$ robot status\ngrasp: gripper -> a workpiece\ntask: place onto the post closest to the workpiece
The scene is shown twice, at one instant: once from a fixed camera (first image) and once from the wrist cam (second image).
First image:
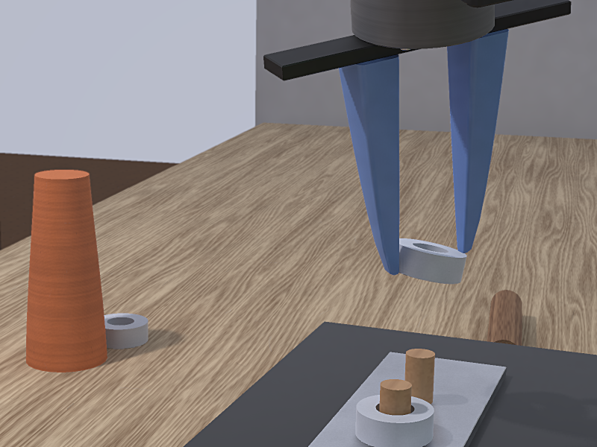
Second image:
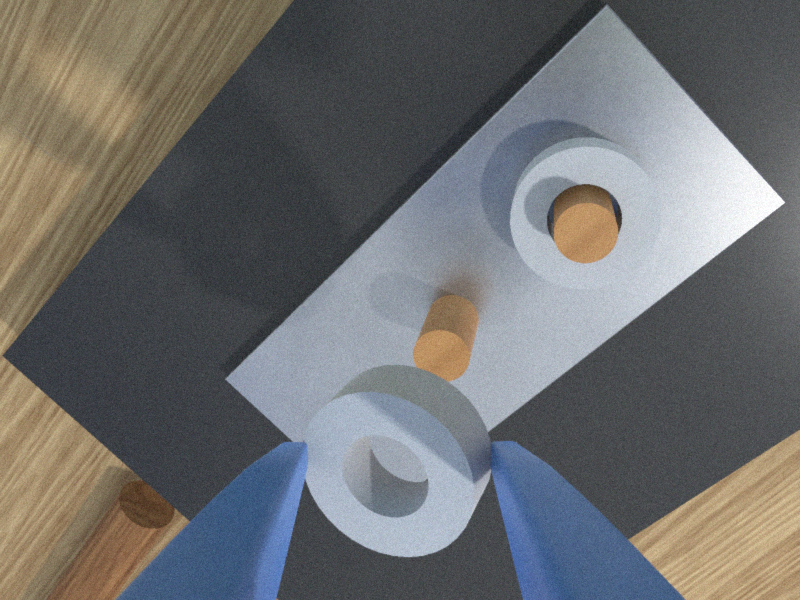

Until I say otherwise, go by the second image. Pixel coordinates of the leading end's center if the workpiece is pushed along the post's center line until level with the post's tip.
(436, 359)
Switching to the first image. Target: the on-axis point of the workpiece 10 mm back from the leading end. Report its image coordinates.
(429, 252)
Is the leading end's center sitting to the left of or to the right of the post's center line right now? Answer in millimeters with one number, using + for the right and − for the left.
0.4
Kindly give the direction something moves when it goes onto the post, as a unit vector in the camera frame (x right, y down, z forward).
[-0.02, 0.98, 0.22]
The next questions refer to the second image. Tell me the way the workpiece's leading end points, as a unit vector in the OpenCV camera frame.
[0.36, -0.32, 0.87]
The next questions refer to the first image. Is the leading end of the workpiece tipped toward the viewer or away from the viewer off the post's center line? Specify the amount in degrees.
toward, 5 degrees
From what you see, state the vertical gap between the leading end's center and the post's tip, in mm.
36.4 mm
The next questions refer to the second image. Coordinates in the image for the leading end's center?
(408, 443)
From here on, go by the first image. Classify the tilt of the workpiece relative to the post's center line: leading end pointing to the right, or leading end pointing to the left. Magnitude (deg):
left, 10 degrees
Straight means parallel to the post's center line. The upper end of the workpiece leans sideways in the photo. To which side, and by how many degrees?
Right, 10°
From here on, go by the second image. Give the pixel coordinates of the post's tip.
(441, 356)
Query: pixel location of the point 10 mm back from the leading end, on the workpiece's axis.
(388, 471)
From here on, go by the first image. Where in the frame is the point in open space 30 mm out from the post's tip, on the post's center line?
(423, 288)
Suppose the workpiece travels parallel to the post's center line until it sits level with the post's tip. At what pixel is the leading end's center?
(421, 352)
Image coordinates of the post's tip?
(420, 353)
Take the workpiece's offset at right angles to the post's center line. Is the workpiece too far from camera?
Yes
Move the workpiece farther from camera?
No
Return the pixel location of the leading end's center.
(424, 273)
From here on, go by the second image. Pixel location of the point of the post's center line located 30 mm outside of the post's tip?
(420, 422)
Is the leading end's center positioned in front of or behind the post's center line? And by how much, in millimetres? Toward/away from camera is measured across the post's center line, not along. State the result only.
behind, 1.3 mm
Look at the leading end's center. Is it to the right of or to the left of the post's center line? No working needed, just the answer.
left
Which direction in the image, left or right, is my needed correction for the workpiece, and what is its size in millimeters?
Right, 0.8 mm
